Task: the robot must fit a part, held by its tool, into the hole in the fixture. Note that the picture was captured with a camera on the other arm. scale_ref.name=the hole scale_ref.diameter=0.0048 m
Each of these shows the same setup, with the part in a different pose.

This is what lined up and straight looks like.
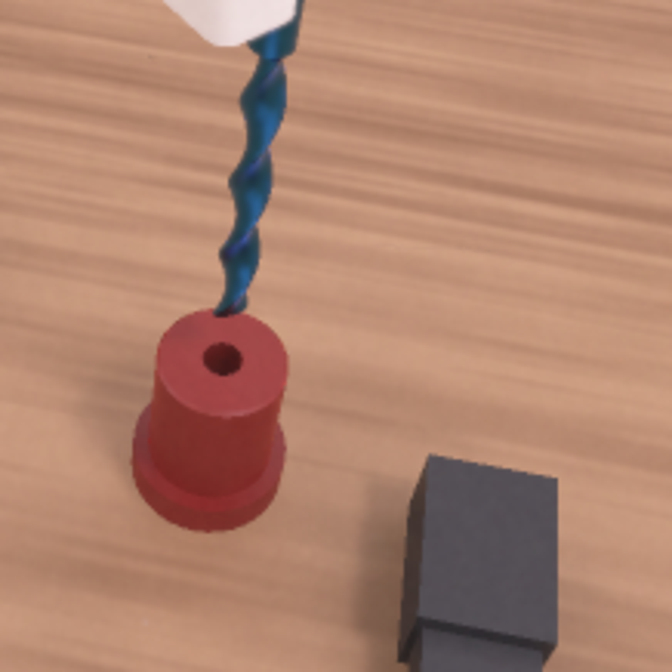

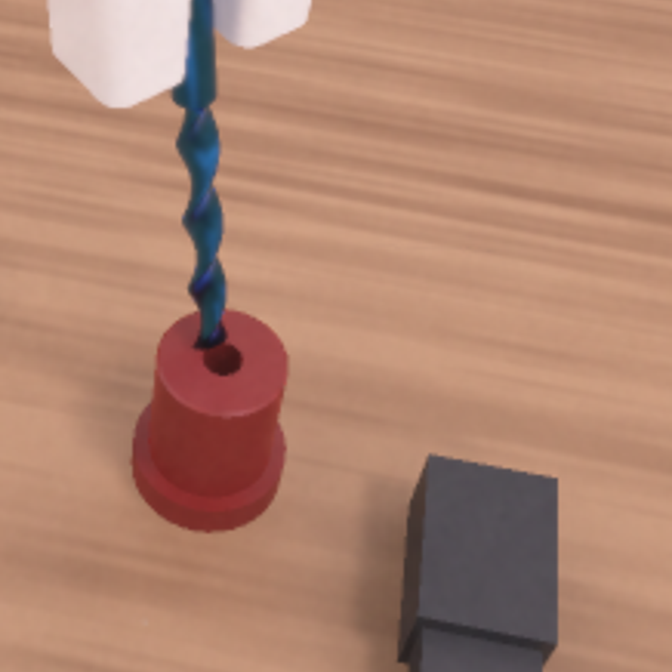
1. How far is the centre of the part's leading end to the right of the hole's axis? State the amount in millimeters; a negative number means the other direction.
-1.8

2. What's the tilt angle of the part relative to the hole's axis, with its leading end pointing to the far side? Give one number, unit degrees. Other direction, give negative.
0

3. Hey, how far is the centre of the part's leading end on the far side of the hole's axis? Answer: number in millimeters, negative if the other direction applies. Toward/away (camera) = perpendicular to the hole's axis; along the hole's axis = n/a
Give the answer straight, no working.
+2.0

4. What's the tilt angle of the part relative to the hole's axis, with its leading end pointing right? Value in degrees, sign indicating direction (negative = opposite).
+7
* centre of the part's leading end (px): (210, 341)

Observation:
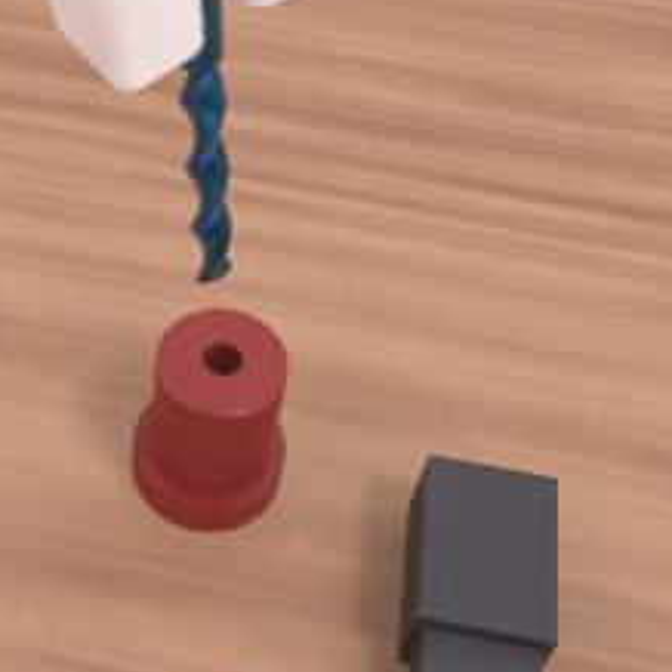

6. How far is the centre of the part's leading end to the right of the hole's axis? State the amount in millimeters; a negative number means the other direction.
-2.5

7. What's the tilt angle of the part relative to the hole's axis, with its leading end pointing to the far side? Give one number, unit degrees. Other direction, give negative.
+10

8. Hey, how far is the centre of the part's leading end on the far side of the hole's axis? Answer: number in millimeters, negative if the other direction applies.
+3.1

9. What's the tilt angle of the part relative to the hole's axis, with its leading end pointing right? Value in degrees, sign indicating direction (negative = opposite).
+6
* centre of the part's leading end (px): (213, 272)

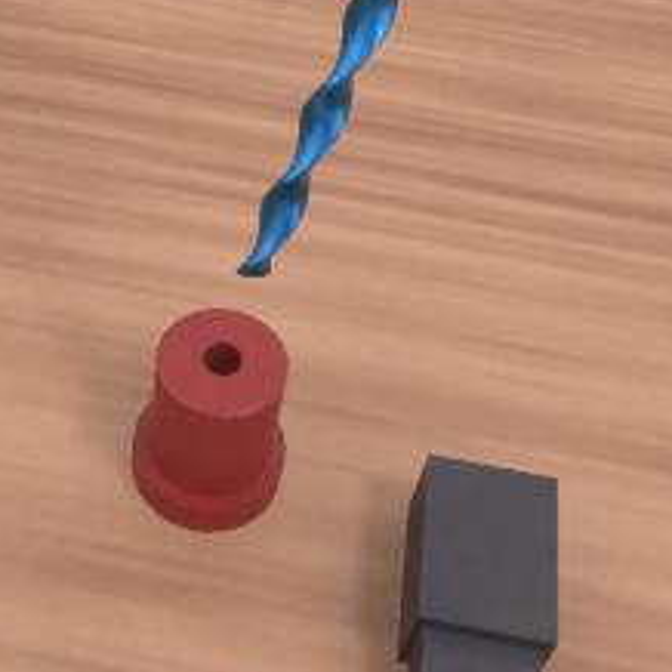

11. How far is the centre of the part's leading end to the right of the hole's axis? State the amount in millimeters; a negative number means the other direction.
+1.8

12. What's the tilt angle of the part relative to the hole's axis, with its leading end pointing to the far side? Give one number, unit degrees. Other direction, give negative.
-15

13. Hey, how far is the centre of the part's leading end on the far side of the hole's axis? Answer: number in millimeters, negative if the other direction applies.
-1.8

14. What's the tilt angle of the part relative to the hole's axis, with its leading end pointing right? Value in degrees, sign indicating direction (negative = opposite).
-12
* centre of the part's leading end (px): (253, 271)

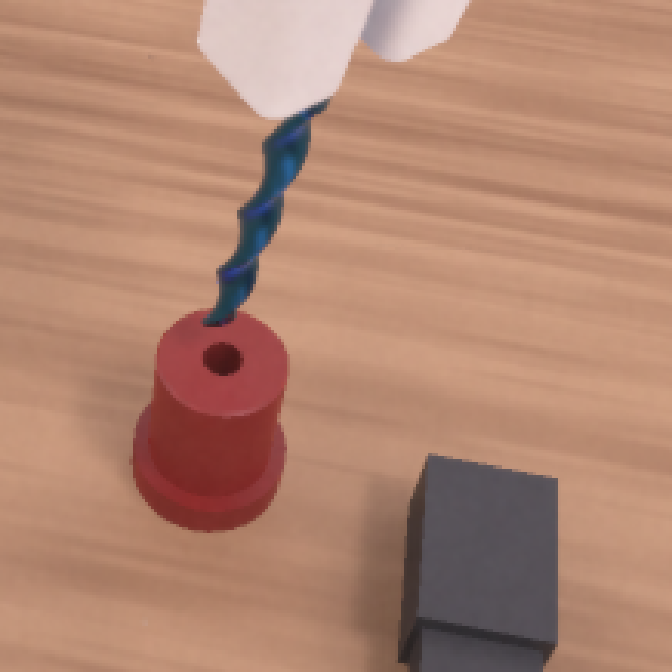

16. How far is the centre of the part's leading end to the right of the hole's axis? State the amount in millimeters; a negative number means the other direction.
-1.1

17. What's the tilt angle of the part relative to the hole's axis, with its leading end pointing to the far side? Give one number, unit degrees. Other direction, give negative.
+5

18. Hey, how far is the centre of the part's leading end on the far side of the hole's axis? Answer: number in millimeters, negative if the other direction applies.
+0.9

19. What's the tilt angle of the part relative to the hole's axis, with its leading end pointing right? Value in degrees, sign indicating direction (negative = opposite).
-7
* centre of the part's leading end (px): (219, 318)

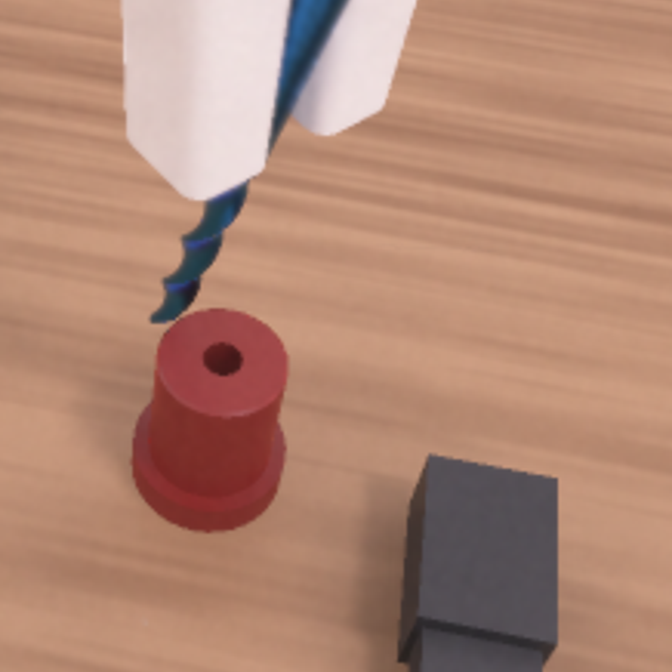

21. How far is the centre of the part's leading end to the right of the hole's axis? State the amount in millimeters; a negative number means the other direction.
-7.5

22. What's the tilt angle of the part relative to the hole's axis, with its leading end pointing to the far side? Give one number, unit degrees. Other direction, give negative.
+14

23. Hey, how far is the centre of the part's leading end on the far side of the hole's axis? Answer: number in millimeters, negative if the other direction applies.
+5.2

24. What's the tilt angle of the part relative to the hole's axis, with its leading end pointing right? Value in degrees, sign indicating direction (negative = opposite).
-9
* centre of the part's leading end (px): (165, 314)

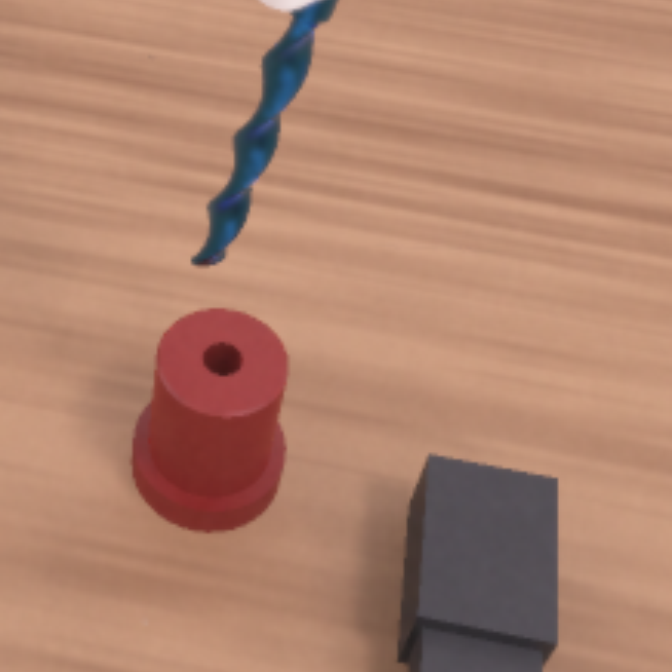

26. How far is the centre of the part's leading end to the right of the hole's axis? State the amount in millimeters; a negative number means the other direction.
-3.3

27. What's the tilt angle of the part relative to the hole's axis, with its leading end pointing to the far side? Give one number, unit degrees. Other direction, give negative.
+3

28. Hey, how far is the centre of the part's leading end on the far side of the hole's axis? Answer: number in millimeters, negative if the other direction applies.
+3.7

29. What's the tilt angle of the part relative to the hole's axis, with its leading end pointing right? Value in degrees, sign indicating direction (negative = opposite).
-9
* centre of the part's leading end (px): (208, 258)

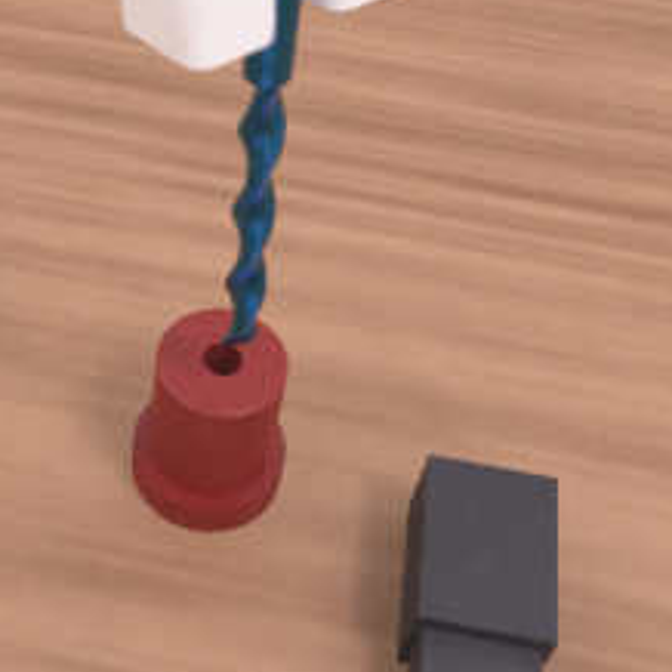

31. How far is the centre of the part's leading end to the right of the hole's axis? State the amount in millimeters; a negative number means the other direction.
+1.6

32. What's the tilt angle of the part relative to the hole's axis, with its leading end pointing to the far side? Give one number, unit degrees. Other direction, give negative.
0

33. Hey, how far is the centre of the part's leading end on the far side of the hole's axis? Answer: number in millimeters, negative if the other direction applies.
-3.9

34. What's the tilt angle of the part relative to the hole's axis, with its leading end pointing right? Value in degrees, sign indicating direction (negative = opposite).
+2
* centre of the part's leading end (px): (240, 336)
